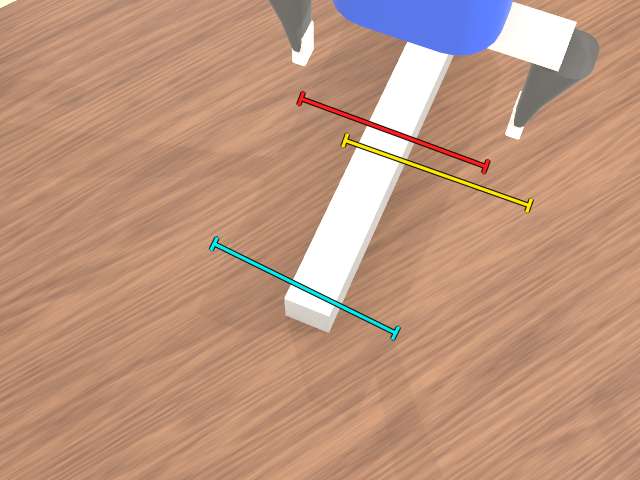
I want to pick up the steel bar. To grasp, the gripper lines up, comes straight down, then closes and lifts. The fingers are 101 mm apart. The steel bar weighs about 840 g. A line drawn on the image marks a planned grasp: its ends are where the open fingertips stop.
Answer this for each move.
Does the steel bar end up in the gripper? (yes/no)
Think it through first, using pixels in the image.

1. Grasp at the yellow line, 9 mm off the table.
Open fingertips: (345, 140) and (529, 205)
Way in: clear.
The fingers overlap it by 13 mm from their tips.
Width at the pads: 23 mm
Once gripped, the pads press on it about 5° from head-on.
Weight: about 840 g
Center of mass: (386, 144), 5 mm horizontally from the middle of where it's gripped
The pads can hold that.
Answer: yes
